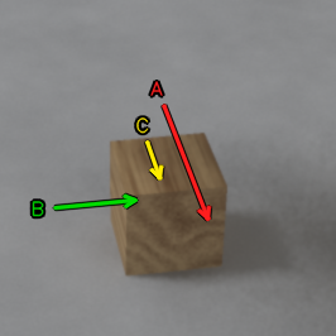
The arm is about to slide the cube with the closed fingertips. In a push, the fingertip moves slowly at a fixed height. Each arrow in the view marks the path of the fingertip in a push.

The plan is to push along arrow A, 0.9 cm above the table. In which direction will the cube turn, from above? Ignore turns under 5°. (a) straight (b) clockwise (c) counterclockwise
b

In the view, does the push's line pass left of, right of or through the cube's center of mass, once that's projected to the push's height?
Right of it

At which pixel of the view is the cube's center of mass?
(165, 203)

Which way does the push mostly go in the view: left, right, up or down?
down

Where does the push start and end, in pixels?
From (164, 105) to (207, 218)
